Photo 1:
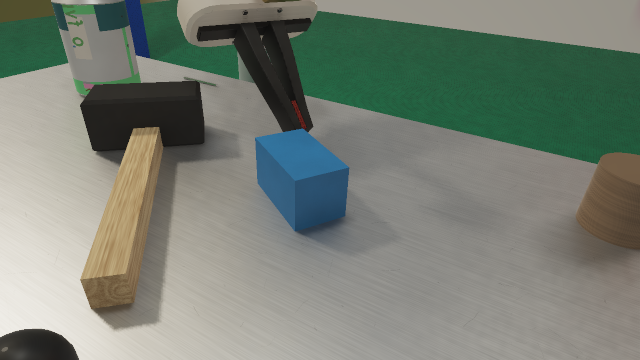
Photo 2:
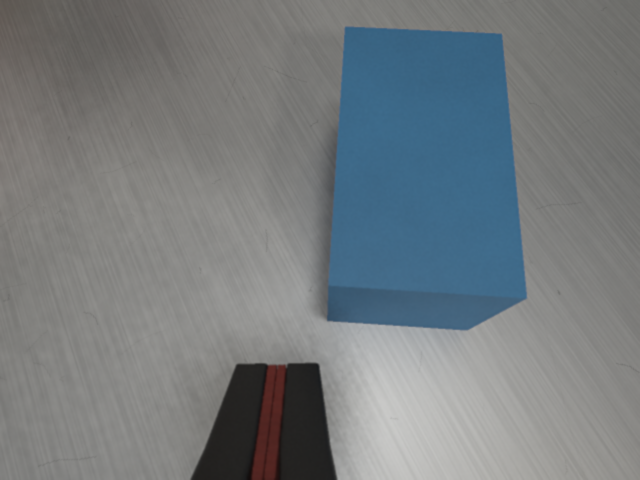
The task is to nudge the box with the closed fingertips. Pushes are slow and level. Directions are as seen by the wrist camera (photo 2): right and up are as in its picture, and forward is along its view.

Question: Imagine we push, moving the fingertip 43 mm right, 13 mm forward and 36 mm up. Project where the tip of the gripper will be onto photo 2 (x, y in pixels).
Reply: [450, 245]

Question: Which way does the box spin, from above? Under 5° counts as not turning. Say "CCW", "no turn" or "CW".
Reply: CCW

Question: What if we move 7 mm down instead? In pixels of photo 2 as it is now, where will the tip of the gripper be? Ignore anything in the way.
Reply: [280, 434]
